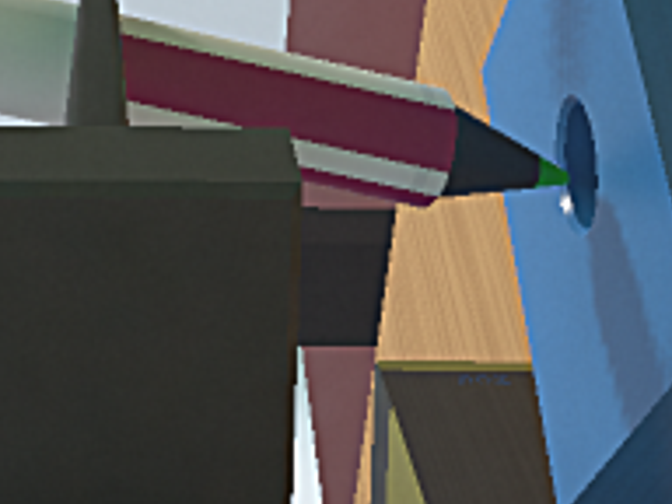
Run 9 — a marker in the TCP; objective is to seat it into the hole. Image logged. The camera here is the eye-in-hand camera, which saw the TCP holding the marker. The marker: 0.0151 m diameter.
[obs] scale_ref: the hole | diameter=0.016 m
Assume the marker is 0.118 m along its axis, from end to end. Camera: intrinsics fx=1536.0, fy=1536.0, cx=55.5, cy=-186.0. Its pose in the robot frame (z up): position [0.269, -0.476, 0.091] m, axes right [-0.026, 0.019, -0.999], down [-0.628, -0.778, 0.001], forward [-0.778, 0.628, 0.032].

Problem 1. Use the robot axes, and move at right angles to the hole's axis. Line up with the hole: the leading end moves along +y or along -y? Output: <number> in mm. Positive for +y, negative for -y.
2.8

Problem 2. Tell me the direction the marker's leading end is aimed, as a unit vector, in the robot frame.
[-0.25, -0.10, -0.96]

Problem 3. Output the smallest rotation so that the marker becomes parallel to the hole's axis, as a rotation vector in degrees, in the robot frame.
[6, -14, 0]

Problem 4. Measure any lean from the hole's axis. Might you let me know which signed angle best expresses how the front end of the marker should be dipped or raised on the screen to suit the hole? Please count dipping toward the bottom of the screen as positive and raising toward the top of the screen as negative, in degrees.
-11.6°

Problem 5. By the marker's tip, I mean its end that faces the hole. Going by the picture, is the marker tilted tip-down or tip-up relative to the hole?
tip-down

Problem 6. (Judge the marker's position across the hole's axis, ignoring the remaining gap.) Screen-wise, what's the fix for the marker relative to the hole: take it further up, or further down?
Take it further up on the screen.

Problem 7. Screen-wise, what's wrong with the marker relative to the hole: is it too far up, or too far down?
It's too far down on the screen.

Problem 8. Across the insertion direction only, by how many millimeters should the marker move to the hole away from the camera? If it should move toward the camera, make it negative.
+3.0 mm

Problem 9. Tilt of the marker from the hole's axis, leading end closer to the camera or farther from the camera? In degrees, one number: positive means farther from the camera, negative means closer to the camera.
10.3

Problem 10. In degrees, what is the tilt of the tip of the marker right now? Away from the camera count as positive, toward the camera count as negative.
+10.3°
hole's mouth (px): [575, 164]
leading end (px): [566, 178]
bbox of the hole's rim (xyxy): [557, 102, 595, 229]
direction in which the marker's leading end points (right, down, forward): [0.97, 0.23, 0.09]
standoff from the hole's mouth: 2.1 mm
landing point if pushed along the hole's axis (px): [583, 178]
